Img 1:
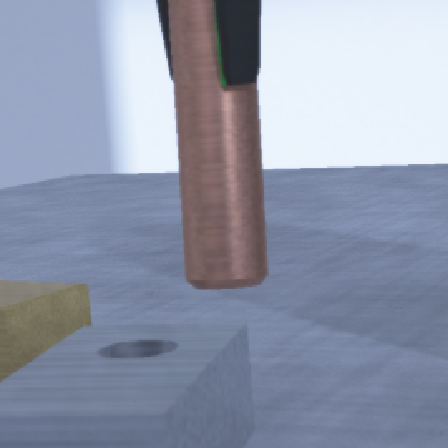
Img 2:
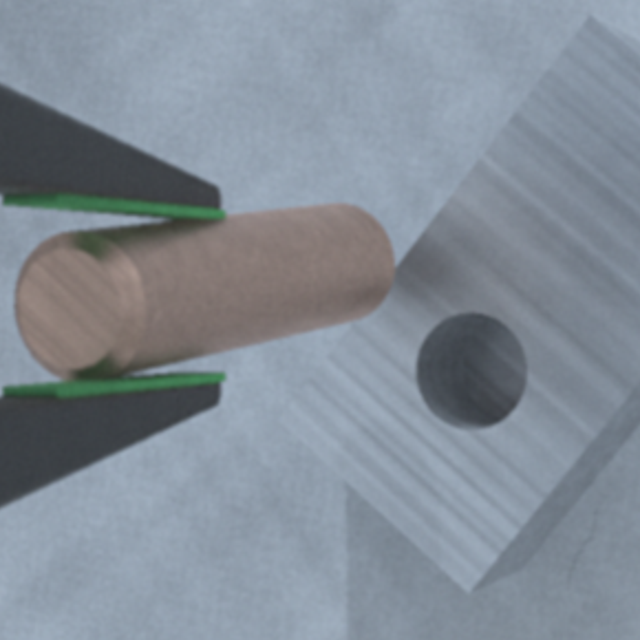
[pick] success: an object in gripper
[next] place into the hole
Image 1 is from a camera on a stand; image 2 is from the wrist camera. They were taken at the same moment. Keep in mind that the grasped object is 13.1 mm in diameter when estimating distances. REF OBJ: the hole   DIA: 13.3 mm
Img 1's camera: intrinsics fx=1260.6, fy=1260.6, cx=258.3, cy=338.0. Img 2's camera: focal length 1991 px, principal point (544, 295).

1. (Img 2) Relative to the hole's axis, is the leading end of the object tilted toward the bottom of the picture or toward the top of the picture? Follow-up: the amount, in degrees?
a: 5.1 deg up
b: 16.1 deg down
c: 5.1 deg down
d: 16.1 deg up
a
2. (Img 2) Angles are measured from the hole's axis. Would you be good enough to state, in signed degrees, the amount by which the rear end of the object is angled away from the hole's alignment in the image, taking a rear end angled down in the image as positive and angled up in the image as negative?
+5.1°
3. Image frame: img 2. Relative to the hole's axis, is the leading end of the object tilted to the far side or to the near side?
near side
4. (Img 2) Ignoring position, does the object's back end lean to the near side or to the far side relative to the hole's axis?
far side
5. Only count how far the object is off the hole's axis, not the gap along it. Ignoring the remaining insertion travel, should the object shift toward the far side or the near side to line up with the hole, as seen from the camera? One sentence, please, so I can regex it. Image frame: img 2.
It should shift toward the near side.
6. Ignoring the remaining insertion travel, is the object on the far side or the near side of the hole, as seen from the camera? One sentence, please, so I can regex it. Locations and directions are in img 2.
It is on the far side.
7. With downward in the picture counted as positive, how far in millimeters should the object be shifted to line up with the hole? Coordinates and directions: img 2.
+12.6 mm
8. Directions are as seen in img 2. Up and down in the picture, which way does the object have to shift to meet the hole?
Down
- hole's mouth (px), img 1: (137, 348)
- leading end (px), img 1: (227, 286)
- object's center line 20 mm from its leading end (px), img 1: (220, 158)
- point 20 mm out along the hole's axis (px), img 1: (126, 226)
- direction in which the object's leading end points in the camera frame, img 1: [0.06, 0.99, 0.11]
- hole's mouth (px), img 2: (471, 371)
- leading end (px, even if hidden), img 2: (345, 261)
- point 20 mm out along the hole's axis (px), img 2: (408, 378)
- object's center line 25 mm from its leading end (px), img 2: (234, 280)
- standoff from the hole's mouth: 10.2 mm
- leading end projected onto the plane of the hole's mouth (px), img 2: (379, 263)
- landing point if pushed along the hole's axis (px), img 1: (232, 350)
